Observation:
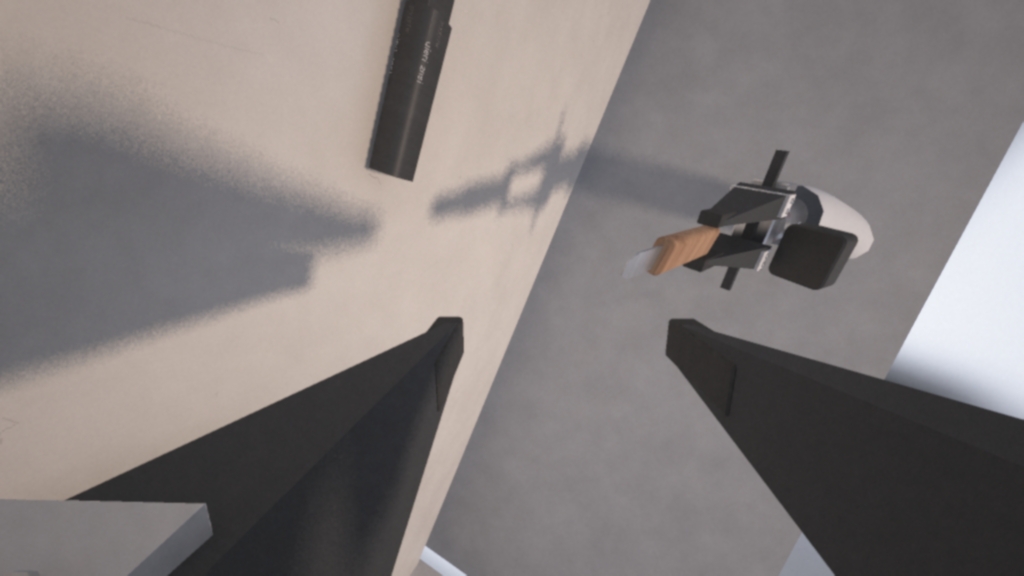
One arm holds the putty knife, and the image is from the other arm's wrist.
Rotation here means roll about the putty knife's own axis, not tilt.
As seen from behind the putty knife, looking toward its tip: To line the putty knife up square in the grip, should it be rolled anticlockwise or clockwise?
Clockwise
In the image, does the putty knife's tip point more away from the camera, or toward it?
Toward
